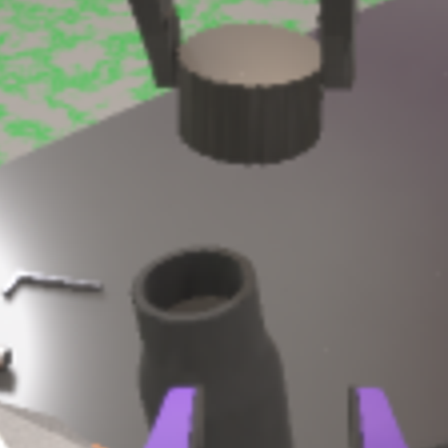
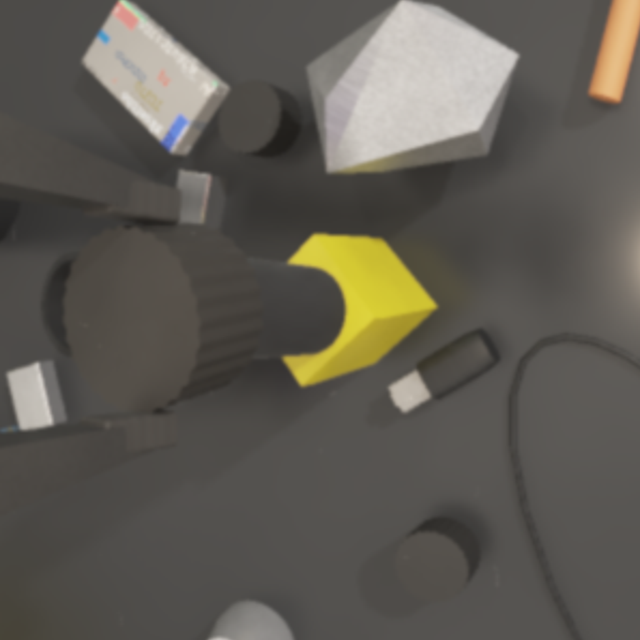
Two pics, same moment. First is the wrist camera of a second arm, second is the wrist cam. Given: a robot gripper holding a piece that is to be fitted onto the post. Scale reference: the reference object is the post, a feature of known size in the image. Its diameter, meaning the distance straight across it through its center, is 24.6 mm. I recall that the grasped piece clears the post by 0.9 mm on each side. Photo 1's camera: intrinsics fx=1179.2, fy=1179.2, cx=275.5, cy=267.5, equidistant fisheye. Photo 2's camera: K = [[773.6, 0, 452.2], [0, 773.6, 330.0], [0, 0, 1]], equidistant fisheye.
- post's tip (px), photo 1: (193, 281)
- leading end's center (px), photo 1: (249, 129)
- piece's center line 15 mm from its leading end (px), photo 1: (251, 67)
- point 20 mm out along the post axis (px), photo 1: (177, 194)
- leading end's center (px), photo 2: (192, 307)
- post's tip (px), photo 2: (72, 303)
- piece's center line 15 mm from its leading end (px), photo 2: (139, 318)
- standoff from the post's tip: 8.3 mm
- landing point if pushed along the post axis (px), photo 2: (220, 308)
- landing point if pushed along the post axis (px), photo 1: (253, 162)
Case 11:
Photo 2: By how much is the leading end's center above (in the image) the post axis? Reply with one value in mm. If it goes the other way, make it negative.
-0.2
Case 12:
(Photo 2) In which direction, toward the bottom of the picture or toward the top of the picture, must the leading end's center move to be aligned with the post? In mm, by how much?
up, 0.2 mm
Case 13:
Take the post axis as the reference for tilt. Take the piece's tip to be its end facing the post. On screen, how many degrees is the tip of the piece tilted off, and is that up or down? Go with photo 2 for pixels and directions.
8°, up
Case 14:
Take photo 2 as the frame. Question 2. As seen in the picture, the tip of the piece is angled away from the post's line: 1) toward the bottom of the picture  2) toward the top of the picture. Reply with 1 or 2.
2
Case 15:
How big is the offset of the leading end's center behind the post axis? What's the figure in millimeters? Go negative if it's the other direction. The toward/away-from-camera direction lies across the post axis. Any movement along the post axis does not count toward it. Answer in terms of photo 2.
-43.9
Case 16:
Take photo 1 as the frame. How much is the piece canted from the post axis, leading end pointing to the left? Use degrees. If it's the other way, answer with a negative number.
8
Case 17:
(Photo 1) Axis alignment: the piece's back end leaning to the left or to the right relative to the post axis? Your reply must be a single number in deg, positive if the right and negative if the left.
8
